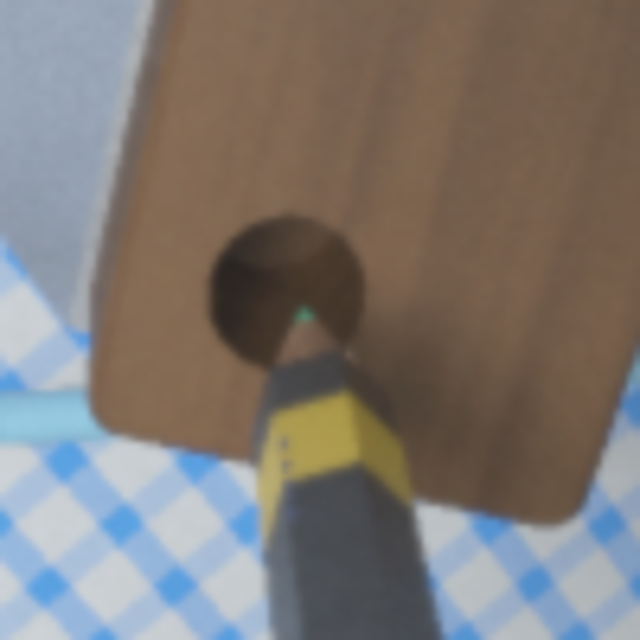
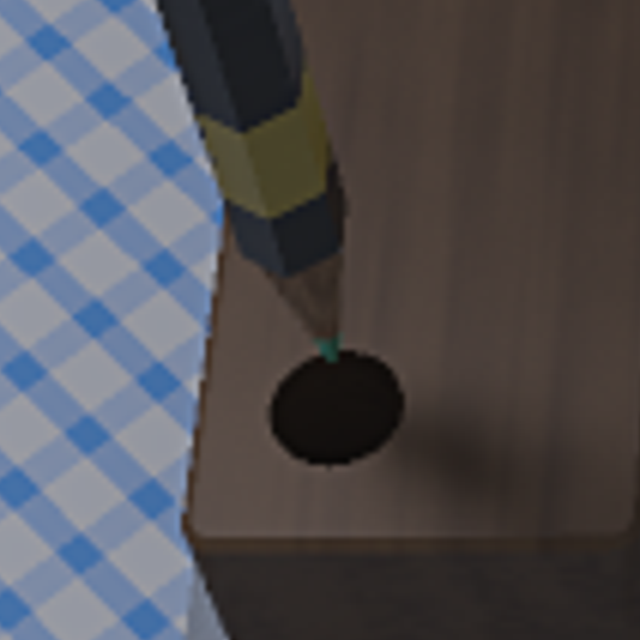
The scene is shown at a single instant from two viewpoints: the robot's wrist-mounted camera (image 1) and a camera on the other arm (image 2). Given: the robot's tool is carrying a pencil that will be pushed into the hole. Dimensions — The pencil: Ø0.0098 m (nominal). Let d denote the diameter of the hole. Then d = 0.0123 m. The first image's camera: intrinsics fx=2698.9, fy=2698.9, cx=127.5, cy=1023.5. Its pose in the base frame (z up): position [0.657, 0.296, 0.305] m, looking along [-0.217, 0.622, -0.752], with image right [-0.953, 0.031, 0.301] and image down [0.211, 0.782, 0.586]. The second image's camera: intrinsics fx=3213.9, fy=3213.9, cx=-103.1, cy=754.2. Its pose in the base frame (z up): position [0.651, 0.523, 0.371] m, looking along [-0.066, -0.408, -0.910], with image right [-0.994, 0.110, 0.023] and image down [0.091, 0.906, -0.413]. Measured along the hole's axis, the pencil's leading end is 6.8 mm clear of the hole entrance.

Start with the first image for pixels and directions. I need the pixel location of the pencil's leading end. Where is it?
(304, 317)
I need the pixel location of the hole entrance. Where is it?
(286, 295)
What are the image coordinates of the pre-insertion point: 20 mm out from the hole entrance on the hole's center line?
(300, 389)
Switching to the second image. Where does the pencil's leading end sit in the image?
(333, 358)
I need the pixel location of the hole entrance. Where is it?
(336, 408)
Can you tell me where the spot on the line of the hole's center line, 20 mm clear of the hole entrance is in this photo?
(297, 282)
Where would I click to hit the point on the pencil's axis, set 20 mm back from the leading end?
(293, 227)
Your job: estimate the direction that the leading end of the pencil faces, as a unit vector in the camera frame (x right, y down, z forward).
[0.28, 0.44, 0.85]
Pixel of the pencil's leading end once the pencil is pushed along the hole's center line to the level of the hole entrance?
(346, 399)
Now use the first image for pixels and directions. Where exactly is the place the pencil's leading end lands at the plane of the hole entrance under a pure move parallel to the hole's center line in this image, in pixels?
(299, 286)
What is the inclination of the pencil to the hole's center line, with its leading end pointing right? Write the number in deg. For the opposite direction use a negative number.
0
